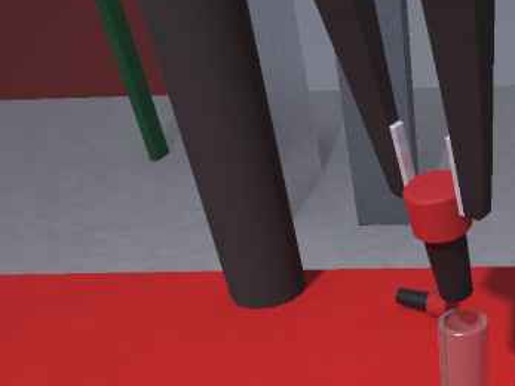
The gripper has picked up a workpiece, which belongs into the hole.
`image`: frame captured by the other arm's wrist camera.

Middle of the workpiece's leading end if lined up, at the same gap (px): [461, 287]
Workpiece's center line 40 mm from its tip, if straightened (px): [452, 181]
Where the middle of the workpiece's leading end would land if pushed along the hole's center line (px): [457, 325]
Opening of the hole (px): [462, 320]
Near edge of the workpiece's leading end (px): [457, 302]
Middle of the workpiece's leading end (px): [456, 291]
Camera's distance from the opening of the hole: 20.9 cm
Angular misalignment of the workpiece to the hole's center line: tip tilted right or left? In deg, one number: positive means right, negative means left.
8
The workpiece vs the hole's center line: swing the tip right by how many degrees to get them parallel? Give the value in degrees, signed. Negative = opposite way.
-8
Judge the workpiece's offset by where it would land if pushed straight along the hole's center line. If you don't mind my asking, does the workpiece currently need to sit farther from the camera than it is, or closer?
farther
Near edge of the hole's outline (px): [463, 331]
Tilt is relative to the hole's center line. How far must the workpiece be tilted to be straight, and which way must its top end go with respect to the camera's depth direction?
9 degrees, top end away from the camera
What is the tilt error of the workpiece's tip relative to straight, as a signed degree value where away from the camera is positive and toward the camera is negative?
+9°
